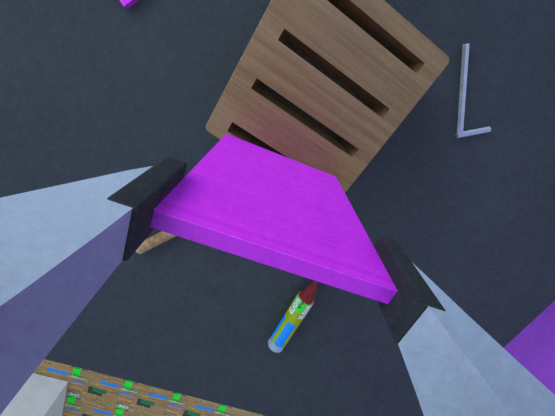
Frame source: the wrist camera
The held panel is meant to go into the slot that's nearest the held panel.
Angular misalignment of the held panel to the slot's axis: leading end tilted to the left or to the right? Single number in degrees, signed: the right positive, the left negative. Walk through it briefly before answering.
Leading end at (281,159)
50 mm back along its center line: (281,192)
If it were straight, that would be at (281,192)
The difference has a component of 0.0 px to the left
At about 2.44 px/mm, that's 0.0 / 2.44 = 0.0 mm
Its back end leans asin(0.0 / 50) = 0° that way
So: 0
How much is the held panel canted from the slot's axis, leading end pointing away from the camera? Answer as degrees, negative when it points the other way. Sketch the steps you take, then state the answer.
If it were straight, the held panel would be seen about 15° from end-on
It's seen about 15° from end-on
Its back end leans 15 - 15 = 0°
So: 0
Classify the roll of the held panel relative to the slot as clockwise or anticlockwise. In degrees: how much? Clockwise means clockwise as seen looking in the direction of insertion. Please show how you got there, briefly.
Across its leading end, its midline runs from (225,138) to (333,180)
Matched to the slot, that would run from (229,127) to (328,189)
So it's rolled about 11° anticlockwise
So: 11° anticlockwise
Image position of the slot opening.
(281,159)
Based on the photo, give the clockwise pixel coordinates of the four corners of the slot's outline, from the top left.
(232,121), (331,185), (325,192), (227,130)
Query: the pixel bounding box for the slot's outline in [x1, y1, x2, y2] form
[227, 121, 331, 192]
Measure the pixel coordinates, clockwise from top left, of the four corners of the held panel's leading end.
(226,133), (335,176), (332,184), (223,142)
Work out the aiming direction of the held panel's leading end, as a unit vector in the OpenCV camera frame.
[0.00, -0.42, 0.91]
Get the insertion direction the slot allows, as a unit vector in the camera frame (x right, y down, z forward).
[0.00, -0.42, 0.91]
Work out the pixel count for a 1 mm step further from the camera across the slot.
1.7
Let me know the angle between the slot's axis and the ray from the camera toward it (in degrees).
15
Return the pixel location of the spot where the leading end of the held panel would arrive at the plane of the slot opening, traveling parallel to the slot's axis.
(281,159)
